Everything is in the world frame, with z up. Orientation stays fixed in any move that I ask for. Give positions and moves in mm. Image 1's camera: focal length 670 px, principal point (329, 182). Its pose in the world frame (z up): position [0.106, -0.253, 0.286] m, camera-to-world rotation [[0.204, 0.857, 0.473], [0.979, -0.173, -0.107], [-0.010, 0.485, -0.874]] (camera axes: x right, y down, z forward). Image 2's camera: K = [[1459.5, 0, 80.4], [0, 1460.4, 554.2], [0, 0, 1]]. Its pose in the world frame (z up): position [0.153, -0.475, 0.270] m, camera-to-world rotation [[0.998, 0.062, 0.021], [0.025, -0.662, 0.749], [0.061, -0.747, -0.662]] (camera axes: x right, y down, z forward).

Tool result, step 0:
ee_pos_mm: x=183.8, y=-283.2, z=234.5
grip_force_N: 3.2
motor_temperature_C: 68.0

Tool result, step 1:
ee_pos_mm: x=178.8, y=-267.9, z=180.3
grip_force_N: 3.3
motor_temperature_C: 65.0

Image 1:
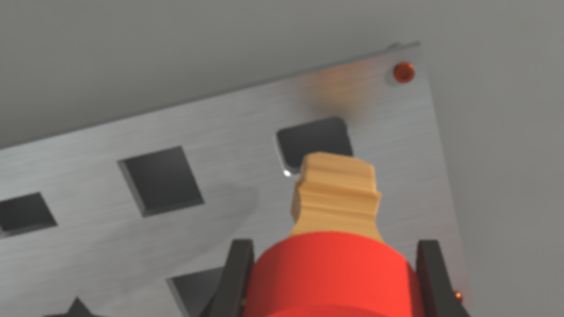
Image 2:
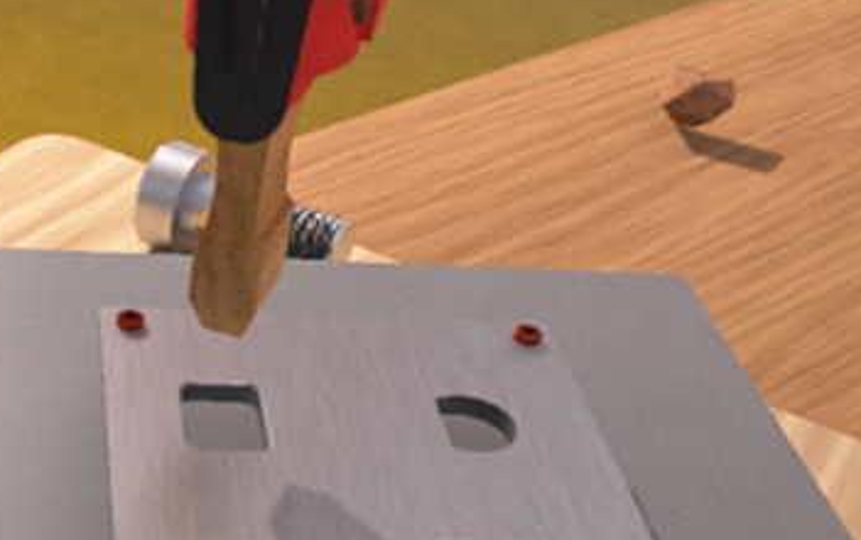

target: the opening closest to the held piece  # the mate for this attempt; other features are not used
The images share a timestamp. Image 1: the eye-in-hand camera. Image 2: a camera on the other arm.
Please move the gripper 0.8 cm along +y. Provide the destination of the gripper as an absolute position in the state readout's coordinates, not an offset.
x=178.8, y=-259.9, z=180.3
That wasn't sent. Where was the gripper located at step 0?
x=183.8, y=-283.2, z=234.5
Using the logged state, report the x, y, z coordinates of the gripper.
x=178.8, y=-267.9, z=180.3
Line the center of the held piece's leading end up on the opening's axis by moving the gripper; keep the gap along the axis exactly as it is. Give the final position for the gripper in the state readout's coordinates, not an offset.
x=179.4, y=-273.9, z=180.3
